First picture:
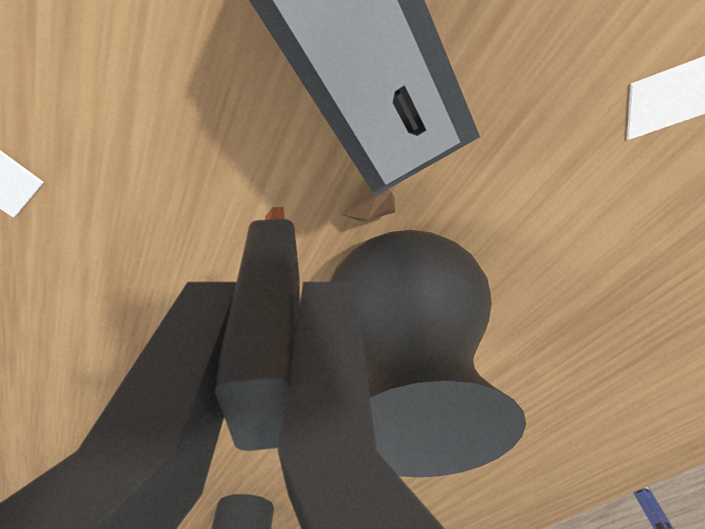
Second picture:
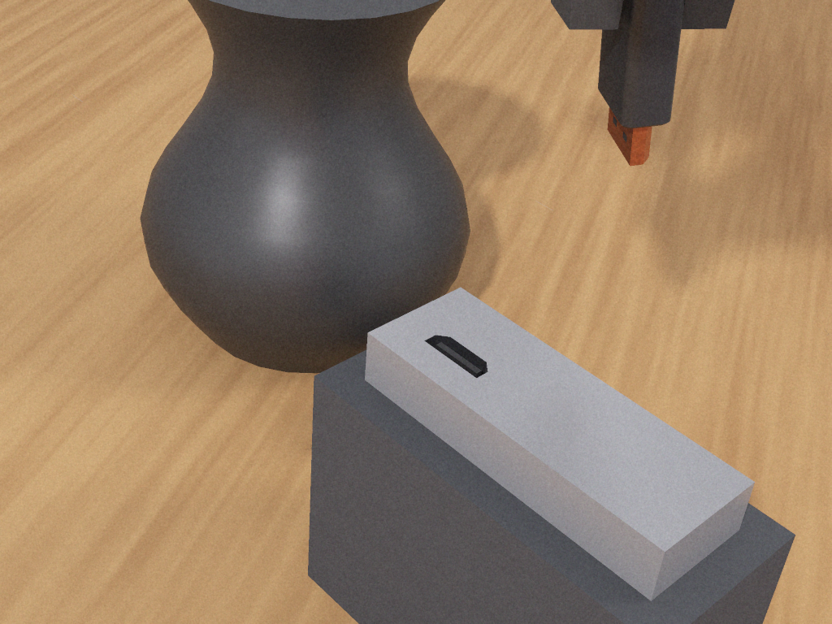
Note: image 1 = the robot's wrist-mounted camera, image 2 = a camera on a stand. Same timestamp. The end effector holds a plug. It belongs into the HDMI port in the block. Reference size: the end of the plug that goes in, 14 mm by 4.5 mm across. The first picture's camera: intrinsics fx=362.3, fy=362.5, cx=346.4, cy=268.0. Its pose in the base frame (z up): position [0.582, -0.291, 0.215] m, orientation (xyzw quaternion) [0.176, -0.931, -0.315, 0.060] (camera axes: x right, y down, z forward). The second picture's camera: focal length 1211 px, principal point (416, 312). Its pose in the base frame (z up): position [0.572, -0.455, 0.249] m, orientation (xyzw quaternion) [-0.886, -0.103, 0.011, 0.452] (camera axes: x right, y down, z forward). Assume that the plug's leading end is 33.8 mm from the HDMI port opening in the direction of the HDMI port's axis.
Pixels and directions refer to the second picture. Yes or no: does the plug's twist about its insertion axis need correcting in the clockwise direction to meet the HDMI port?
No

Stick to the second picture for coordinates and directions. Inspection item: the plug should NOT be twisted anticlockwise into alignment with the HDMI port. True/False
False

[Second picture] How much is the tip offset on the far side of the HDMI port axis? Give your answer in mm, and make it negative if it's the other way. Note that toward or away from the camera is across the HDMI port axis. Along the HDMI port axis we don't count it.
30

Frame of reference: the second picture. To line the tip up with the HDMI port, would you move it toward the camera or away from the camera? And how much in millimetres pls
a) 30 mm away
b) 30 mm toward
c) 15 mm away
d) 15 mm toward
b

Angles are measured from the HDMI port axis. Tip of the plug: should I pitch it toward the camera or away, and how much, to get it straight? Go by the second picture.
Toward, 3°
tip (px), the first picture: (277, 232)
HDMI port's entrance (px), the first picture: (408, 113)
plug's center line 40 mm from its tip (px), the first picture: (265, 361)
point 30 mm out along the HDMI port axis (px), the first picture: (426, 149)
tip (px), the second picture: (629, 147)
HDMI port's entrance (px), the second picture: (459, 354)
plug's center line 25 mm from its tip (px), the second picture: (640, 27)
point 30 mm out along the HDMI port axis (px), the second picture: (475, 222)
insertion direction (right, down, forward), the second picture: [-0.07, 0.80, 0.59]
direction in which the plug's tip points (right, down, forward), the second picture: [0.03, 0.79, 0.62]
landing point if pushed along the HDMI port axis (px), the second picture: (600, 288)
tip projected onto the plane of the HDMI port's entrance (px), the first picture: (293, 176)
